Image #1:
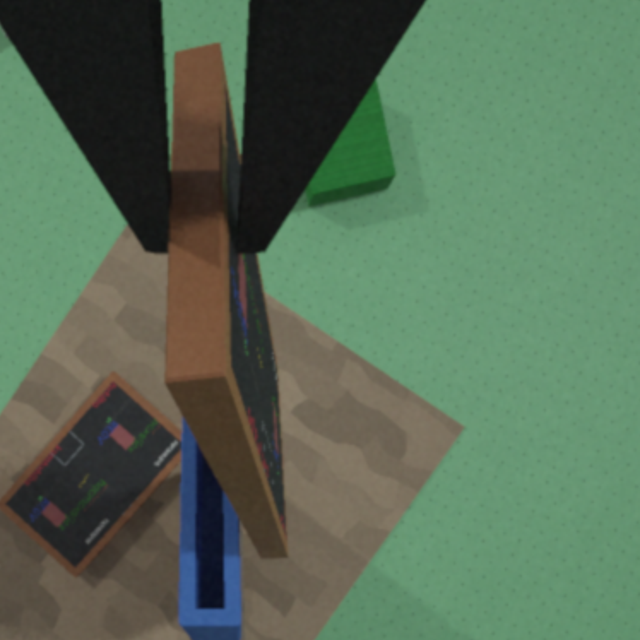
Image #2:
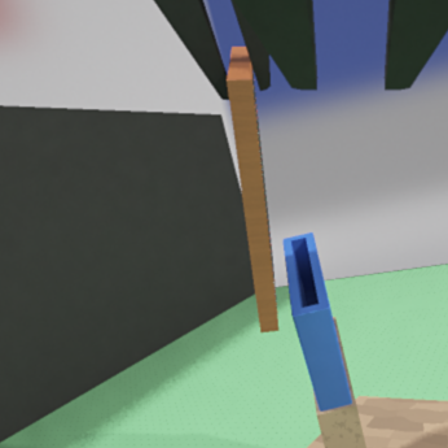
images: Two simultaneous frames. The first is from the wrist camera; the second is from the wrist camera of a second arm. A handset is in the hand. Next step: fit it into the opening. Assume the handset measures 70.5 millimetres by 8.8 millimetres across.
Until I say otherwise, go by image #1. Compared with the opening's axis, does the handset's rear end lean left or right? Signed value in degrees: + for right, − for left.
-9
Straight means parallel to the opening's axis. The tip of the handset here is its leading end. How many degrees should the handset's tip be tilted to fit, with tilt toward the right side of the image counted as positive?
-9°
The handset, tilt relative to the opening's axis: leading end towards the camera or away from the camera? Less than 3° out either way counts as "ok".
ok
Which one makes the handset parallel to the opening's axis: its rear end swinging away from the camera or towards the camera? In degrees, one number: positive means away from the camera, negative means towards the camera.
1
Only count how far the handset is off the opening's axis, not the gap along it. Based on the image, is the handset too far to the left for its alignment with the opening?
No
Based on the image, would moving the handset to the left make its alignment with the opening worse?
No
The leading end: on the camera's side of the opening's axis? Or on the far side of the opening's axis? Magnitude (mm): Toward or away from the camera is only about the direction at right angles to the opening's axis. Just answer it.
Far side, 16.0 mm
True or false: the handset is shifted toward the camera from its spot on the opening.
False
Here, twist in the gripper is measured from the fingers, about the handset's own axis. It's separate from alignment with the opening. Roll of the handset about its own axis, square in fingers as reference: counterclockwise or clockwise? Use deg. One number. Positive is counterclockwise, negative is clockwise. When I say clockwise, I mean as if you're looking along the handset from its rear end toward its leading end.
0
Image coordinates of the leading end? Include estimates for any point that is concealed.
[270, 458]
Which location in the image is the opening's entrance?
[209, 502]
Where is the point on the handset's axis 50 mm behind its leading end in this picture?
[250, 387]
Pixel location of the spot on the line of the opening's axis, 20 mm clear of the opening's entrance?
[206, 481]
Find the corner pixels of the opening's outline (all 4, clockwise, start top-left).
[196, 409], [222, 408], [224, 609], [194, 609]
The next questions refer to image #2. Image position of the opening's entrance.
[303, 269]
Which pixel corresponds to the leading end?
[267, 291]
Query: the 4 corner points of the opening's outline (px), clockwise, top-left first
[290, 240], [305, 237], [319, 304], [300, 308]
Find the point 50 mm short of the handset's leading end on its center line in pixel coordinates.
[257, 206]
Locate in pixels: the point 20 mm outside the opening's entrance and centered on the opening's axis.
[295, 239]
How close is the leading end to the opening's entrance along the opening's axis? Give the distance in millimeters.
0.9 mm
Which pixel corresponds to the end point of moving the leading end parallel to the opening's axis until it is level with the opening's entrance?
[268, 293]
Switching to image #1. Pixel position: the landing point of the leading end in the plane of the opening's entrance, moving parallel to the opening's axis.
[270, 459]
